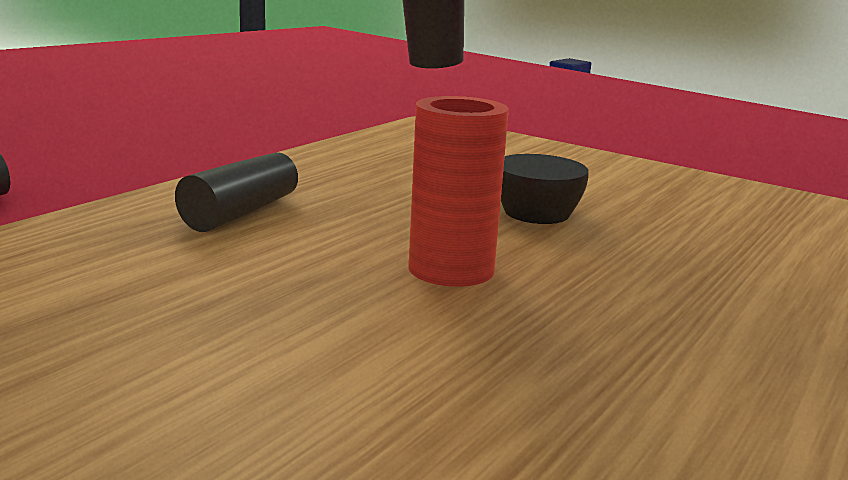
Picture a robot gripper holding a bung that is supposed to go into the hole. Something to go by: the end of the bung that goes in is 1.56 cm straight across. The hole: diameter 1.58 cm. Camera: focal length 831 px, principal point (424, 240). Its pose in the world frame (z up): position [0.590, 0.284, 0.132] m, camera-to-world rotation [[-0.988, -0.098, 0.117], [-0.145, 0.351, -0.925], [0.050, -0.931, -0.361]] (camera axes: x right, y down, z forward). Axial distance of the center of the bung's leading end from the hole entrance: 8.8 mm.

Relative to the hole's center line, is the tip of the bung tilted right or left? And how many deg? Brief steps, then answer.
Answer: Tip at (436, 60)
10 mm back along its center line: (434, 21)
If it were straight, that would be at (438, 20)
The difference has a component of 4.0 px left
At about 4.01 px/mm, that's 4.0 / 4.01 = 1.0 mm
Its upper end leans asin(1.0 / 10) = 6° that way, so its tip points right
Answer: Right, 6°
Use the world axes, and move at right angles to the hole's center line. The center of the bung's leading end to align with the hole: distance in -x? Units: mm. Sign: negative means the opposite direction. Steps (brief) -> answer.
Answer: Move right ≈ 7.1 mm, along [-0.99, -0.11, 0.00]
Move away from the camera ≈ -10.7 mm, along [0.11, -0.99, 0.00]
x: 7.1 × -0.99 + -10.7 × 0.11 = -8.2 mm
Answer: +8.2
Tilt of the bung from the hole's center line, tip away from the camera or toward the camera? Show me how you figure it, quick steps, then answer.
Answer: If it were straight, the bung would be seen about 81° from end-on
It's seen about 75° from end-on
Its upper end leans 81 - 75 = 6° toward the camera, so its tip points away from the camera
Answer: Away
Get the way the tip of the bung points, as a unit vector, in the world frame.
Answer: [-0.09, -0.12, -0.99]
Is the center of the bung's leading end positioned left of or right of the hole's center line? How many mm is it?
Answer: Left, 7.1 mm
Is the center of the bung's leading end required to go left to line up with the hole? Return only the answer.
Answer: No
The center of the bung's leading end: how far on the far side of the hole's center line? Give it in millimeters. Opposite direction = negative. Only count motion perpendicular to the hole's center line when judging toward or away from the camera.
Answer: +10.7
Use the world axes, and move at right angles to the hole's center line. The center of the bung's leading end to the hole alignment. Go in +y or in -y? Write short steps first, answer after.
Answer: Move right ≈ 7.1 mm, along [-0.99, -0.11, 0.00]
Move away from the camera ≈ -10.7 mm, along [0.11, -0.99, 0.00]
y: 7.1 × -0.11 + -10.7 × -0.99 = 9.8 mm
Answer: +y
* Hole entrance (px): (462, 105)
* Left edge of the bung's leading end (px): (409, 62)
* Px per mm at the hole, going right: 4.1
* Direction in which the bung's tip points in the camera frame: [0.05, 0.89, 0.46]
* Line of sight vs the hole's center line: 78°
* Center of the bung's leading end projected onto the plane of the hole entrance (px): (434, 95)
